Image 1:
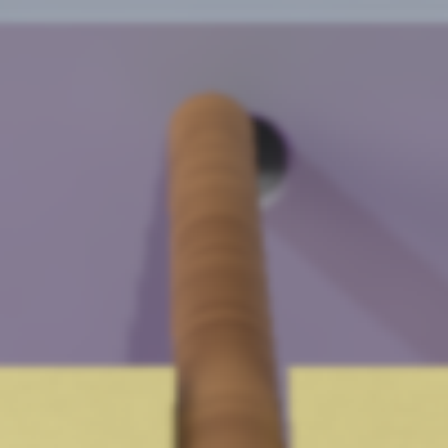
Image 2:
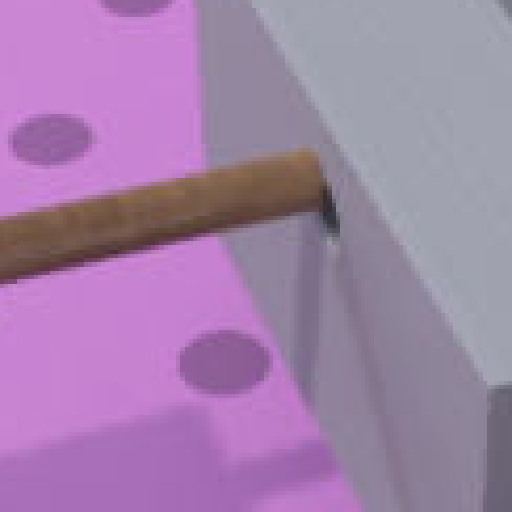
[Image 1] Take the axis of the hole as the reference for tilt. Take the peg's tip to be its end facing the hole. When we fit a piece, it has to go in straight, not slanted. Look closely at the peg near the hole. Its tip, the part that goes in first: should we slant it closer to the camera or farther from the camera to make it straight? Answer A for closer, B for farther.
A
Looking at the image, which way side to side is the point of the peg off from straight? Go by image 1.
Left
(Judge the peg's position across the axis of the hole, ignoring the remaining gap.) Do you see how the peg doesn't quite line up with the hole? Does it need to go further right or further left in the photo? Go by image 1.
It needs to go further right.
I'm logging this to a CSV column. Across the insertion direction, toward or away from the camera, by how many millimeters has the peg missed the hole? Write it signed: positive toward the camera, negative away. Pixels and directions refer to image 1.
3
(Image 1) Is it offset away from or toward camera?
Toward
